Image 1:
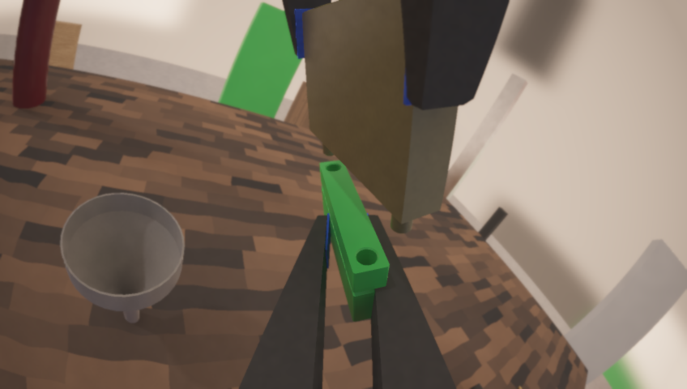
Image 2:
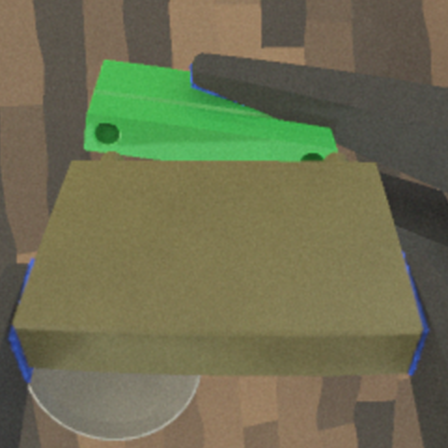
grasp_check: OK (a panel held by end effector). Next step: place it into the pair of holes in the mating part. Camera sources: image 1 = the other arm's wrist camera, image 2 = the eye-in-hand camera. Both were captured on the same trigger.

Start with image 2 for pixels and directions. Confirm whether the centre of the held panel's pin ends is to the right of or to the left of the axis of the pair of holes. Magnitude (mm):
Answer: right, 2.1 mm
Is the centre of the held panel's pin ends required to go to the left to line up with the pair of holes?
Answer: yes
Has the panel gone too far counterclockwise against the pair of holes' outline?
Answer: Yes
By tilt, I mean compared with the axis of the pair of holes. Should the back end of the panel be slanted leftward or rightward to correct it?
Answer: It should be slanted rightward.
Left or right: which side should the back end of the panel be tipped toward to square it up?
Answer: Right
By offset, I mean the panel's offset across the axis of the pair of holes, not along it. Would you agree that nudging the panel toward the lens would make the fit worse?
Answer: Yes
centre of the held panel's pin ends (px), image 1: (358, 183)
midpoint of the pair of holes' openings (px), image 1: (346, 202)
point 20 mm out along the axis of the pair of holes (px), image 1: (345, 134)
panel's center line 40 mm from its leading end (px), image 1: (356, 14)
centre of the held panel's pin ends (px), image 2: (223, 159)
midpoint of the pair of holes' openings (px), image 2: (211, 149)
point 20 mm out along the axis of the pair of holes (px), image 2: (212, 218)
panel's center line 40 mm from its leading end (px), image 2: (216, 337)
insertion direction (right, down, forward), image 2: [0.00, -0.63, 0.78]
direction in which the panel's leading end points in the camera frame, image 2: [0.04, -0.61, 0.79]
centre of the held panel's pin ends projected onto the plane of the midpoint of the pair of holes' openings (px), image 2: (222, 137)
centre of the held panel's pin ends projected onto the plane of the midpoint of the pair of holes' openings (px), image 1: (357, 204)
